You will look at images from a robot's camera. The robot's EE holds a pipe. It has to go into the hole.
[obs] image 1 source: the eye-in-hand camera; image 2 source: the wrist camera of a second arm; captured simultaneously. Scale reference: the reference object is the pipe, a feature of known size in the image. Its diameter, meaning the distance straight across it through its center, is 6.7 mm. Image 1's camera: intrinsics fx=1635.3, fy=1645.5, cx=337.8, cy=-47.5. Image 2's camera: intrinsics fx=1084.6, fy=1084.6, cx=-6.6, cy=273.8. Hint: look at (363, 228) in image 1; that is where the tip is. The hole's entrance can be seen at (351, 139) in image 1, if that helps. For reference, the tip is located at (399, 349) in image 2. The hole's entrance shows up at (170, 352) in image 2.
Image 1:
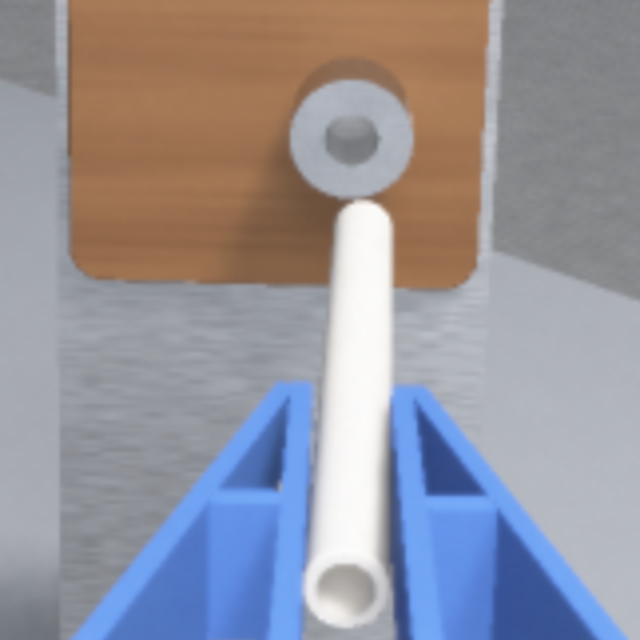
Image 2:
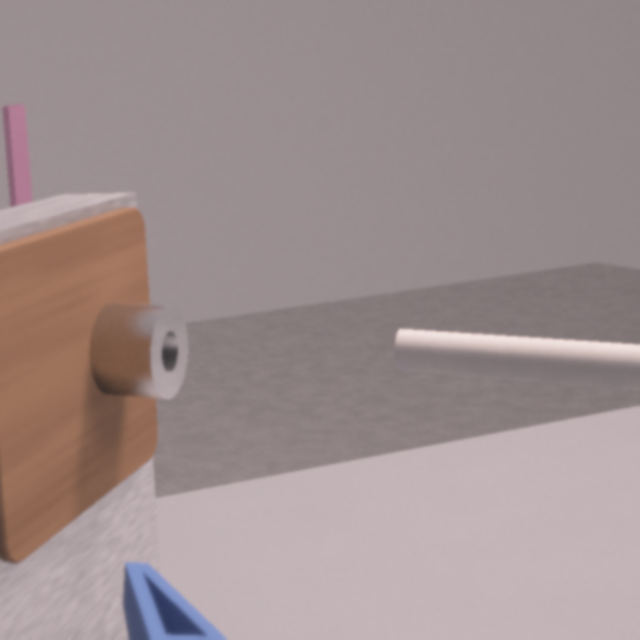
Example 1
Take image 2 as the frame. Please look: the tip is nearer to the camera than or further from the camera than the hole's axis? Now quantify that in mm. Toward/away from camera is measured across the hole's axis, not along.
1 mm further

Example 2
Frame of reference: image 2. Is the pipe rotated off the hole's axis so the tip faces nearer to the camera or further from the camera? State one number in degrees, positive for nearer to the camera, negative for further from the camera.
-1
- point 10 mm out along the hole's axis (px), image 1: (351, 162)
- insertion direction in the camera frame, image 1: [0.01, -0.20, 0.98]
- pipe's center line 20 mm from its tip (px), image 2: (533, 359)
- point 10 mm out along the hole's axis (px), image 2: (222, 355)
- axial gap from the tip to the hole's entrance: 40 mm
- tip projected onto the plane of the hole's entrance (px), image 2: (171, 338)
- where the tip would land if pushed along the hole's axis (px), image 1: (360, 124)

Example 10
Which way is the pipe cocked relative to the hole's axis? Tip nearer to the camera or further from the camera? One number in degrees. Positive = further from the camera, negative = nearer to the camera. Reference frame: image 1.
-1

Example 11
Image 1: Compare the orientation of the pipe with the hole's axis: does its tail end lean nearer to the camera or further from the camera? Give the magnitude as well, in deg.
1° further
